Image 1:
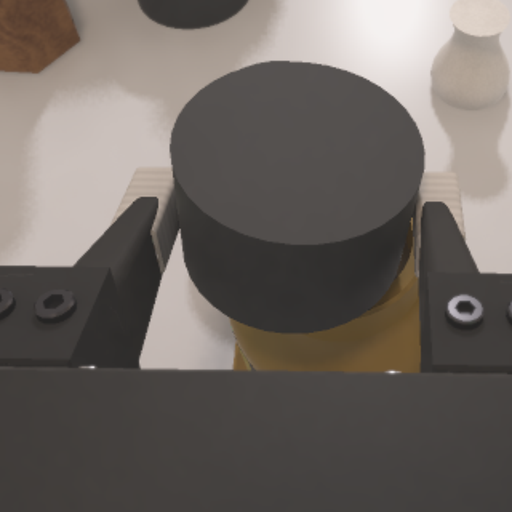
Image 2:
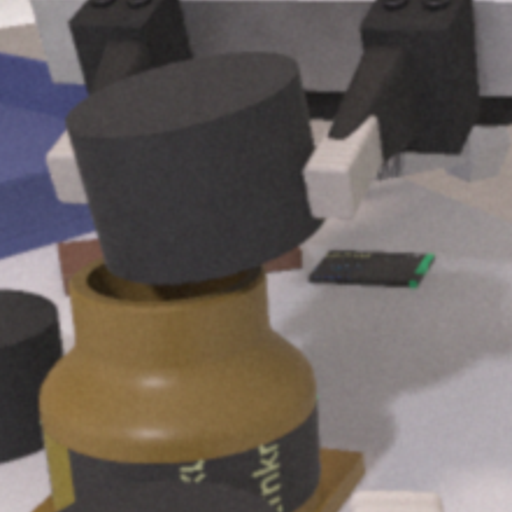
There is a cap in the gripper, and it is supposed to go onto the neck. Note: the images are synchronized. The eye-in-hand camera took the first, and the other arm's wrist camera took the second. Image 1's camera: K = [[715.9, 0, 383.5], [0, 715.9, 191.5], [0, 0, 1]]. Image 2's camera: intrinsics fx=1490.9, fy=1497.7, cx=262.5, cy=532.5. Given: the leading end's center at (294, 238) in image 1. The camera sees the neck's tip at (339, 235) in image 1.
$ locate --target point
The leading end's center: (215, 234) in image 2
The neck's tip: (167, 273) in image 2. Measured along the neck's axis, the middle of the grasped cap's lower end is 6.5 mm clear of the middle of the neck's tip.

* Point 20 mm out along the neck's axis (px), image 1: (335, 180)
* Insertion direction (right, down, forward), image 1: [-0.02, 0.56, 0.83]
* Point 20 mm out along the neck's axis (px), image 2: (157, 167)
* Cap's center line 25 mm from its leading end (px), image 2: (183, 103)
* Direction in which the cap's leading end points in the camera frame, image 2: [0.21, 0.83, 0.52]
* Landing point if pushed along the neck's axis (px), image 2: (218, 268)
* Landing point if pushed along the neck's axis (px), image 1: (297, 254)
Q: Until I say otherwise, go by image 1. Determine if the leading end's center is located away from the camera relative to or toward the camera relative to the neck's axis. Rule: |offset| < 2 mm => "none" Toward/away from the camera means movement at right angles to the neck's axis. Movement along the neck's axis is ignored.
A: Toward
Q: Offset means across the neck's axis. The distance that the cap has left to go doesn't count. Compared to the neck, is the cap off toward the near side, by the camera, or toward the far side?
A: Toward the near side, 3 mm.
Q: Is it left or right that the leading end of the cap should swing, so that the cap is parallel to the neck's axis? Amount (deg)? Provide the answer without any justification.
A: Right, 7.8°
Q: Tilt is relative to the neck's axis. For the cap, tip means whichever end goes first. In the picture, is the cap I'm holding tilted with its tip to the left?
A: Yes
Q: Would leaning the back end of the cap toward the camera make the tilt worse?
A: No
